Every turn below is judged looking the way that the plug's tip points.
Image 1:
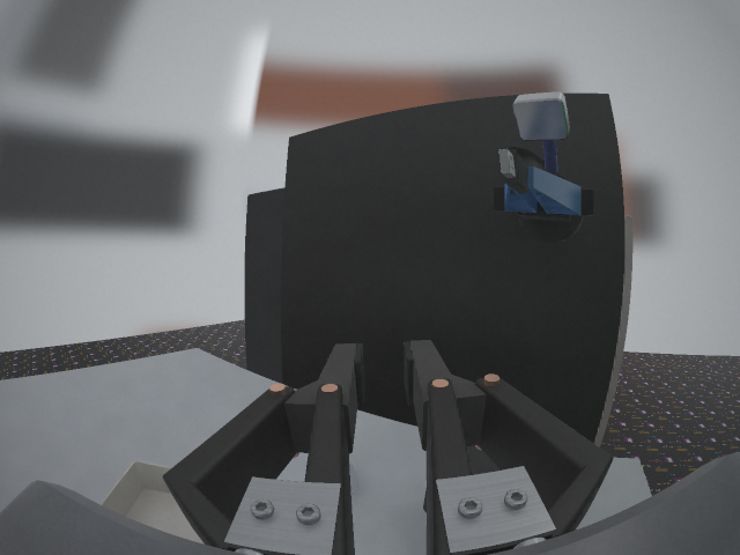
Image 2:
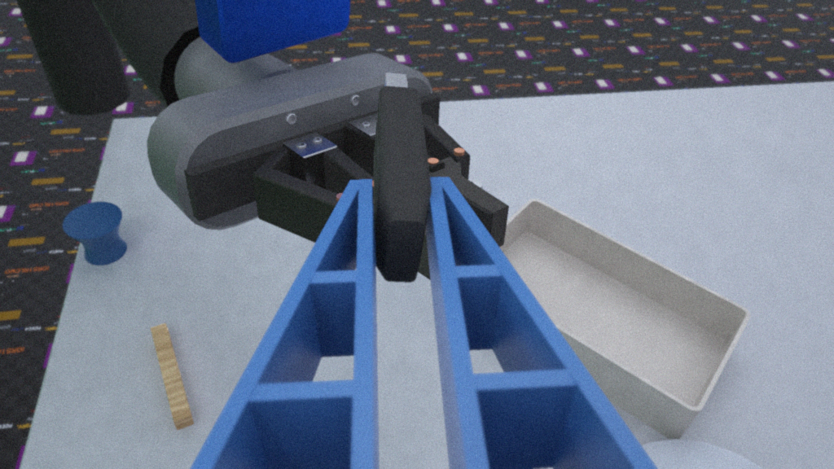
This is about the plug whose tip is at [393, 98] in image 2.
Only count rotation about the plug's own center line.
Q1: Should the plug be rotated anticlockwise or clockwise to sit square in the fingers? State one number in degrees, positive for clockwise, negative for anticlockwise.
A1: -7
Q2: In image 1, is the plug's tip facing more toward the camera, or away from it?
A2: toward
